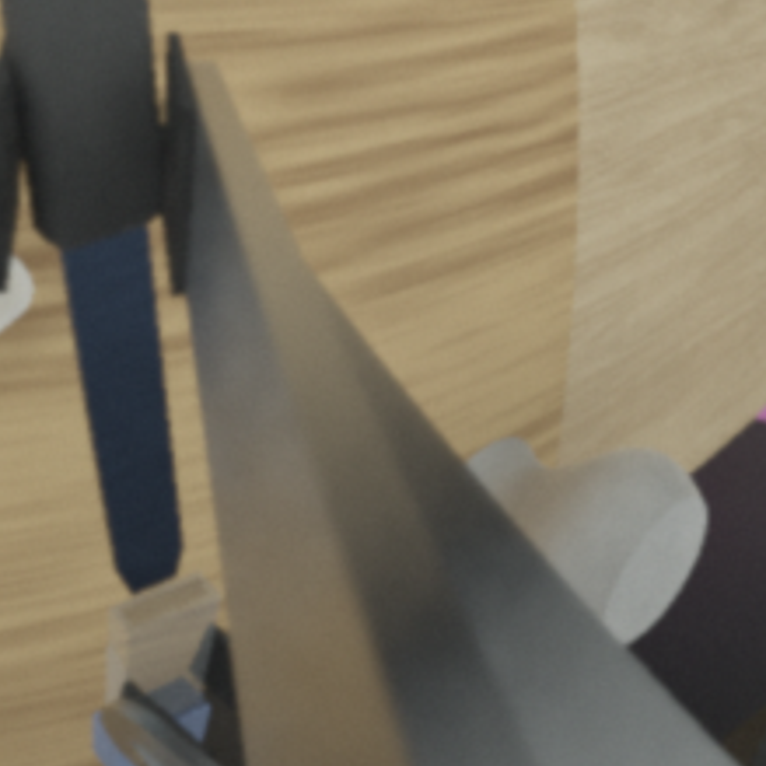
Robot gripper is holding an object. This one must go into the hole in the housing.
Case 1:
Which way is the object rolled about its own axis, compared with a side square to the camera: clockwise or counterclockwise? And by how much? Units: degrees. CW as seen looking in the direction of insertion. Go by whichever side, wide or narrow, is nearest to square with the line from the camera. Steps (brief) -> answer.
Across its leading end, its midline runs from (131, 595) to (175, 576)
Square to the camera, that would run from (128, 588) to (179, 582)
So it's rolled about 23° counterclockwise
Answer: Counterclockwise, 23°
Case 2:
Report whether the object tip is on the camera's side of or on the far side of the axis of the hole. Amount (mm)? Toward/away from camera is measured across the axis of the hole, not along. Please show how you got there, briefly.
Leading end at (153, 585), hole at (165, 601)
Gap along the axis ≈ 0.5 mm
Pushed straight in, it lands at (153, 587)
Its miss has a component of 13.4 px away from the camera
Scale that way ≈ 4.71 px/mm
Offset = 13.4 / 4.71 = 2.8 mm
Answer: Far side, 2.8 mm
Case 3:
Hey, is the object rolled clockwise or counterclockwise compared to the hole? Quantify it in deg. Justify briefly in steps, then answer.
Across its leading end, its midline runs from (131, 595) to (175, 576)
Matched to the hole, that would run from (131, 596) to (175, 575)
So it's rolled about 1° clockwise
Answer: Clockwise, 1°
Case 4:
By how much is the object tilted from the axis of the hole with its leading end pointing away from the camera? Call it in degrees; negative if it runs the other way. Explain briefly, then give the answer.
Leading end at (153, 585)
50 mm back along its center line: (122, 372)
If it were straight, that would be at (171, 381)
The difference has a component of 8.9 px away from the camera
At about 5.02 px/mm, that's 8.9 / 5.02 = 1.8 mm
Its rear end leans asin(1.8 / 50) = 2° that way, so its leading end points towards the camera
Answer: -2
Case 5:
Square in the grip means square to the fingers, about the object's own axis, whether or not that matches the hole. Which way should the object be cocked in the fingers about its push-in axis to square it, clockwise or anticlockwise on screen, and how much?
clockwise, 26°
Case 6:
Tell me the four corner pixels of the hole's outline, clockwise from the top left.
(120, 610), (197, 577), (210, 592), (132, 625)
